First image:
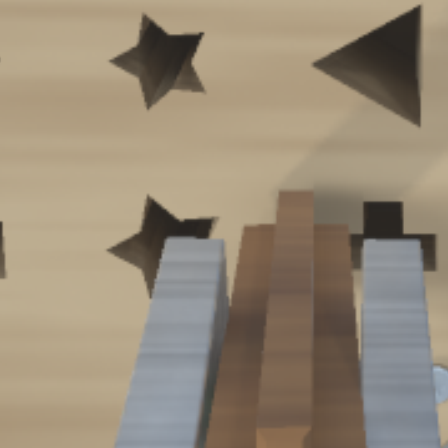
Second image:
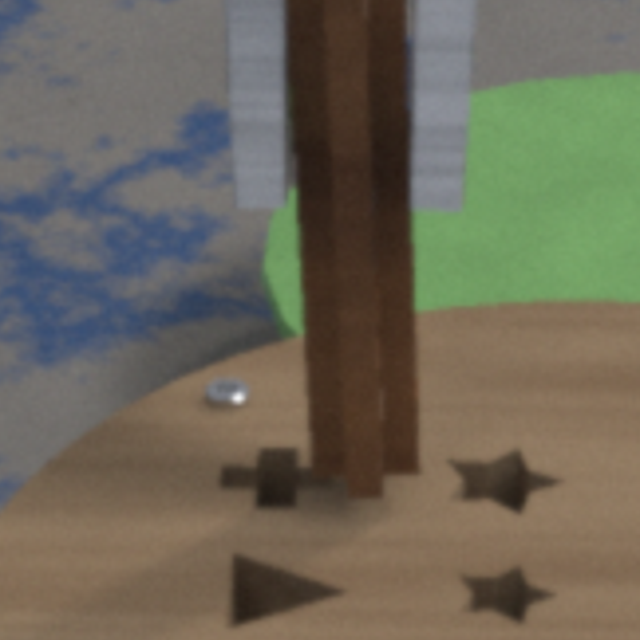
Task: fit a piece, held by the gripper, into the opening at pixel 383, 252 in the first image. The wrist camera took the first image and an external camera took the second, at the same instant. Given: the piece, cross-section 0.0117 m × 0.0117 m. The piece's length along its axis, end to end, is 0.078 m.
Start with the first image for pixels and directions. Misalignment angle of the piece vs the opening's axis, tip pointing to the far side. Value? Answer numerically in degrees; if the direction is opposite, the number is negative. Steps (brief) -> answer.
If it were straight, the piece would be seen about 20° from end-on
It's seen about 14° from end-on
Its tail end leans 20 - 14 = 6° to the near side, so its tip points to the far side
=> +6

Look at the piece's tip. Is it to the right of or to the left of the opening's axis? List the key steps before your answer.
Tip at (296, 239), opening at (383, 252)
Gap along the axis ≈ 2.8 mm
Pushed straight in, it lands at (297, 231)
Its miss has a component of 86.8 px left
Scale that way ≈ 8.73 px/mm
Offset = 86.8 / 8.73 = 9.9 mm
=> Left

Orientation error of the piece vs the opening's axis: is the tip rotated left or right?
Left
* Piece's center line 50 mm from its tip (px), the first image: (290, 379)
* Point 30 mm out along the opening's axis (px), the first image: (382, 357)
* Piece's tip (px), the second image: (366, 469)
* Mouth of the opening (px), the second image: (276, 477)
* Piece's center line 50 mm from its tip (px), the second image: (349, 73)
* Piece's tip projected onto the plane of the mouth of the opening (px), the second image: (366, 491)
